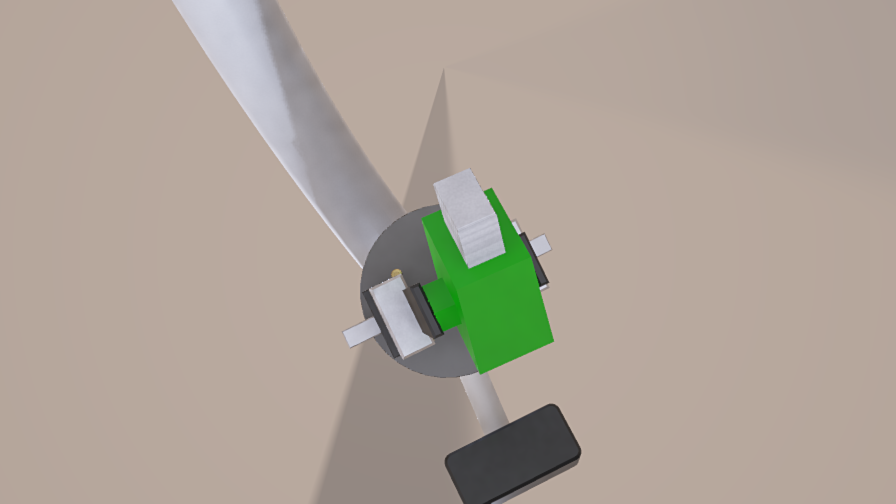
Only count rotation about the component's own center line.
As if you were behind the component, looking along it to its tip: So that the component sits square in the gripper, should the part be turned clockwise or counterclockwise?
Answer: Clockwise
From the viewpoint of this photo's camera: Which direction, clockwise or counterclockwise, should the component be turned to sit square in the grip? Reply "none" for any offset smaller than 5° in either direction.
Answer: none
